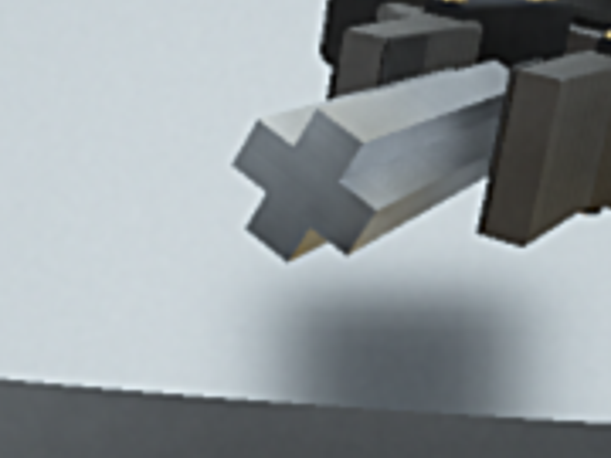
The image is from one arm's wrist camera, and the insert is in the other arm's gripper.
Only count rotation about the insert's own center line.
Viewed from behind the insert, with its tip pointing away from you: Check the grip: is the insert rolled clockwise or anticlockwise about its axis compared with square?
anticlockwise

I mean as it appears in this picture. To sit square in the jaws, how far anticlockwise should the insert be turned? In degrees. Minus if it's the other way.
22

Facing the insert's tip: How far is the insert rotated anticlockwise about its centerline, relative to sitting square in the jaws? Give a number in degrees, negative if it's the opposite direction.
-22

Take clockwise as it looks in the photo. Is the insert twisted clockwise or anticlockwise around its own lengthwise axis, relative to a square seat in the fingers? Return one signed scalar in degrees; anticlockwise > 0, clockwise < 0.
-22
